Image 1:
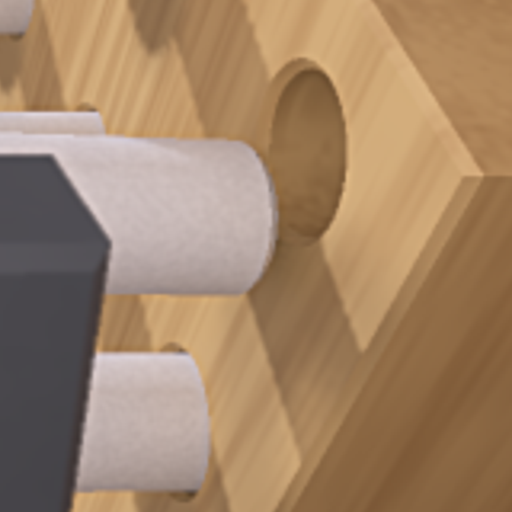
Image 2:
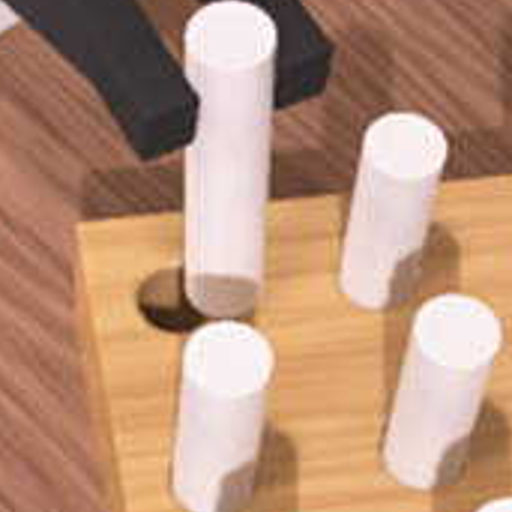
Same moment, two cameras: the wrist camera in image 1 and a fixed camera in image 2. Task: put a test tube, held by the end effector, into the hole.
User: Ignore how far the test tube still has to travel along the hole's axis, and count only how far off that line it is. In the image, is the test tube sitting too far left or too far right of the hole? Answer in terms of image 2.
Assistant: Right
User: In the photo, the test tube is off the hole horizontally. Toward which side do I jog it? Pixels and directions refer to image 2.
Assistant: The left side
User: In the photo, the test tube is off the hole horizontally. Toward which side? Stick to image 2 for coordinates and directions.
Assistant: The right side
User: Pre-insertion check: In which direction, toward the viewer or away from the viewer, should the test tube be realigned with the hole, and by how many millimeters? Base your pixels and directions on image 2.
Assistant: Toward the viewer, 2 mm
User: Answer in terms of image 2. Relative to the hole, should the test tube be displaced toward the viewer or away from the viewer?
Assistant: Toward the viewer
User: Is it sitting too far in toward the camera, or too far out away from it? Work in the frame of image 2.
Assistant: Too far out away from it
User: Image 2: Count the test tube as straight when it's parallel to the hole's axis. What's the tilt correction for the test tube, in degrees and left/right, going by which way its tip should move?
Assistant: 2.9° left
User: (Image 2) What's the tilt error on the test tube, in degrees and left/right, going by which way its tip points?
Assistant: 2.9° right
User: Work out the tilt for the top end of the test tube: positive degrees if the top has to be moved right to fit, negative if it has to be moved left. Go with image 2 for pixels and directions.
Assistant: +2.9°
